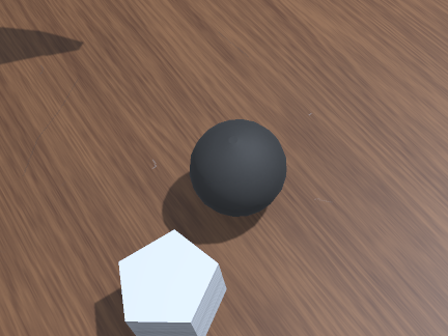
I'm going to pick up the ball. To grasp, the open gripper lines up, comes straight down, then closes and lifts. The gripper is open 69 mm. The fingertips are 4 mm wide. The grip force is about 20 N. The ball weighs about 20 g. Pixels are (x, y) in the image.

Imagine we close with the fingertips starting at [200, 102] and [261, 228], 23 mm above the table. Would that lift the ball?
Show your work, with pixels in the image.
Way in: clear.
The fingers overlap it by 17 mm from their tips.
Width at the pads: 39 mm
Once gripped, the pads press on it about 10° from head-on.
Weight: about 20 g
Center of mass: [238, 167], 3 mm horizontally from the middle of where it's gripped
The pads can hold that.
Answer: Yes
